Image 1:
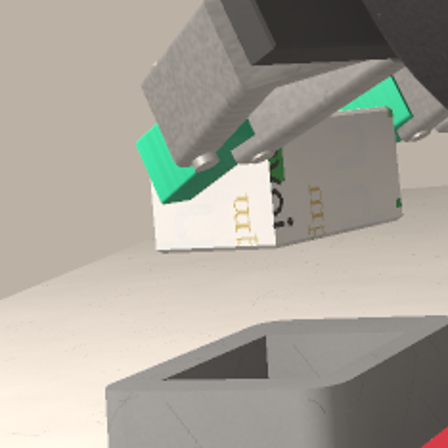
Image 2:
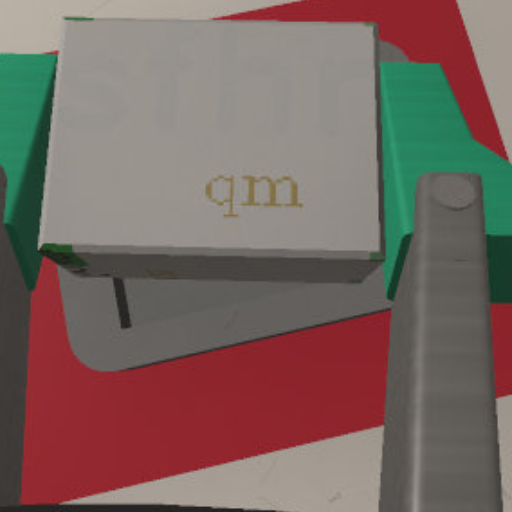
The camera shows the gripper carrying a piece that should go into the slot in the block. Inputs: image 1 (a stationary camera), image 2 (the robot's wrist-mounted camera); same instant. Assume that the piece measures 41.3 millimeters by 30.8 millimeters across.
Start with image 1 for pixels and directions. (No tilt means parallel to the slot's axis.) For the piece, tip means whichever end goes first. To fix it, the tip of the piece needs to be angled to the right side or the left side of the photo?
It needs to be angled to the left side.
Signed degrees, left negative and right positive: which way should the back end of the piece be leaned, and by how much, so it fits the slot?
+2°
